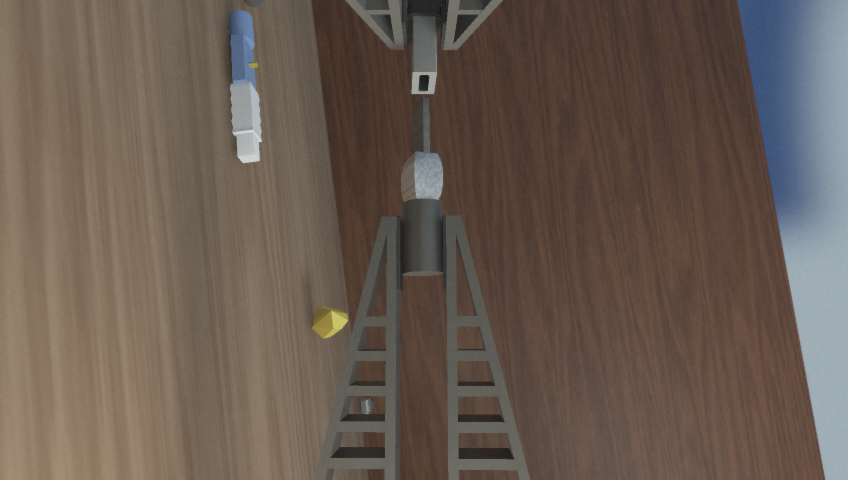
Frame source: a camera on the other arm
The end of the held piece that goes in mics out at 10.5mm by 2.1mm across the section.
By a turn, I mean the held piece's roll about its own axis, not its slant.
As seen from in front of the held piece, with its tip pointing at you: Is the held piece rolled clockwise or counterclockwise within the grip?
counterclockwise
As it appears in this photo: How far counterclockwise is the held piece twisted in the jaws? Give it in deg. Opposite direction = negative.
-22
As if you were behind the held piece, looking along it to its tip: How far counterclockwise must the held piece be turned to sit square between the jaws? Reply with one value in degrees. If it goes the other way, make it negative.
+22
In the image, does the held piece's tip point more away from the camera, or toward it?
away
